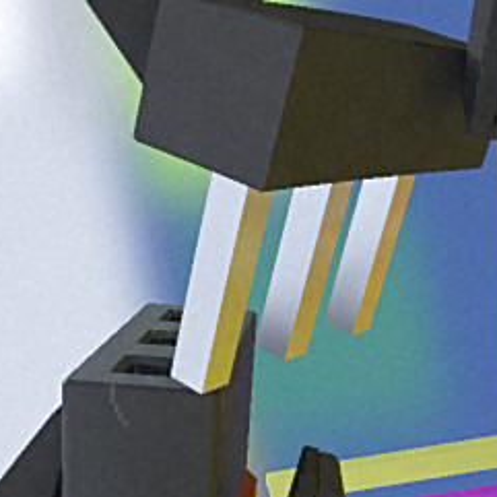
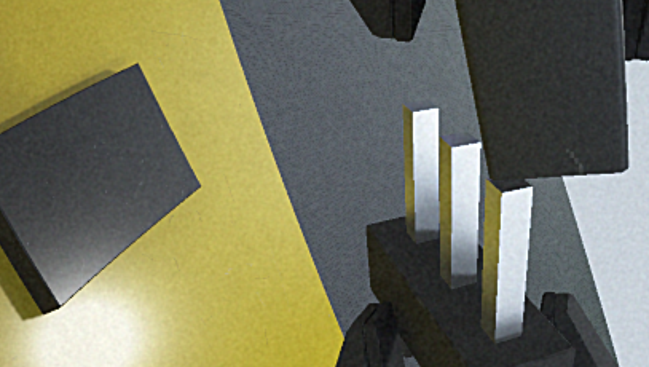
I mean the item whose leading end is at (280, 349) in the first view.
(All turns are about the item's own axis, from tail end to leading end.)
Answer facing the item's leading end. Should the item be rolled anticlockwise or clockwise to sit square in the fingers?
Clockwise
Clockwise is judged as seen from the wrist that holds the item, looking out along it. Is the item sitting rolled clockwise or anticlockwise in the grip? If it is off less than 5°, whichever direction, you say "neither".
Clockwise
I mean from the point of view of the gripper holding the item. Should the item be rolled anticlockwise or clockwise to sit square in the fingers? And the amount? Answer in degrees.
Anticlockwise, 33°
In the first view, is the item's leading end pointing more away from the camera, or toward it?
Away
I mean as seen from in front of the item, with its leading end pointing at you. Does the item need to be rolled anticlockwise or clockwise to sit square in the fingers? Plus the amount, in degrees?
Clockwise, 33°
